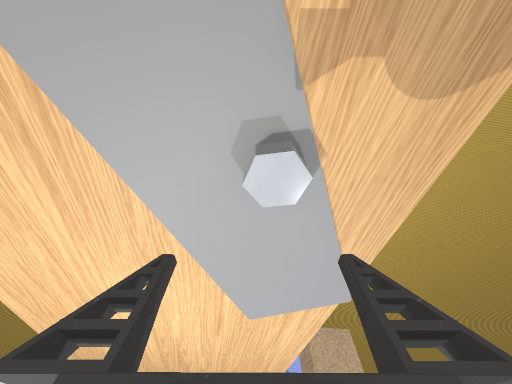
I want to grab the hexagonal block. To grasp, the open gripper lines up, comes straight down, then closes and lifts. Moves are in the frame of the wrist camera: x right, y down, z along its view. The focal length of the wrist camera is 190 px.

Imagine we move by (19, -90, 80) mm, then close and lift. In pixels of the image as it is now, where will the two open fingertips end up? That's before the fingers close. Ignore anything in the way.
(233, 130) and (322, 130)

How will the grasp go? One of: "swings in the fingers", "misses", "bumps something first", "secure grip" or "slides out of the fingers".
misses

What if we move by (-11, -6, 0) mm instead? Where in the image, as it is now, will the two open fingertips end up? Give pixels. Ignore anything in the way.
(154, 246) and (317, 246)

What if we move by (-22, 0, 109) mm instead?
(198, 222) and (274, 222)

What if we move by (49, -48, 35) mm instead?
(267, 171) and (387, 170)

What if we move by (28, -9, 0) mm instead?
(232, 241) and (396, 241)

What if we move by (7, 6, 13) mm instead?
(197, 260) and (340, 260)

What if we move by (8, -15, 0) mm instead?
(191, 228) and (354, 227)

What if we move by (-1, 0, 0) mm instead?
(173, 258) and (336, 258)
